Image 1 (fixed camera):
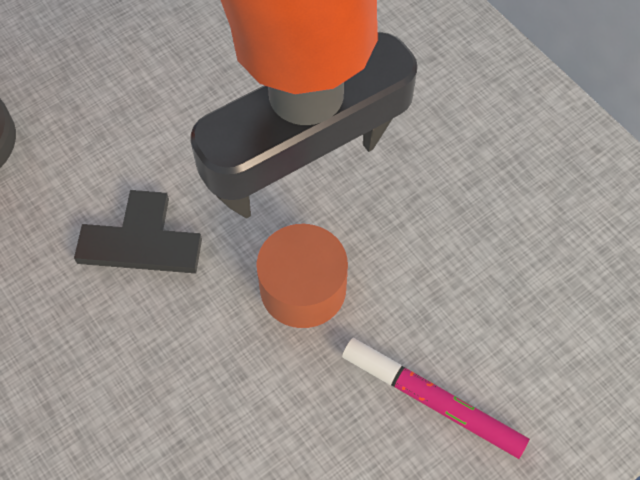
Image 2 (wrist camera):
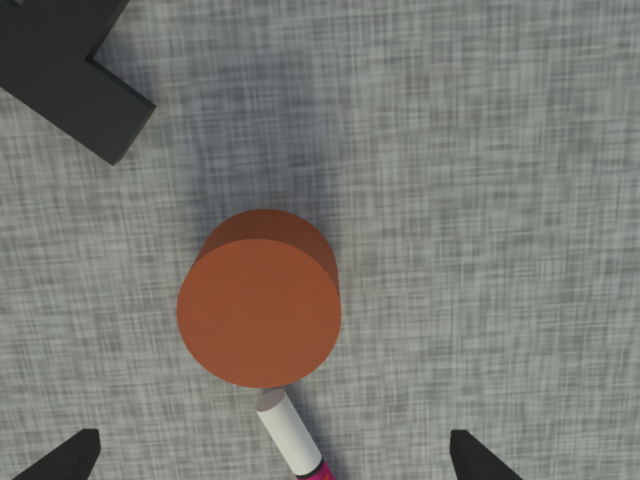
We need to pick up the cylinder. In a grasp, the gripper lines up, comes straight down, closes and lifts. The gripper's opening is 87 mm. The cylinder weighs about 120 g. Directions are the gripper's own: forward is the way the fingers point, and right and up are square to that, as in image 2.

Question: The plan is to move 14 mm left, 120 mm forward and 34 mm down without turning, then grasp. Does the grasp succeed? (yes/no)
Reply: no
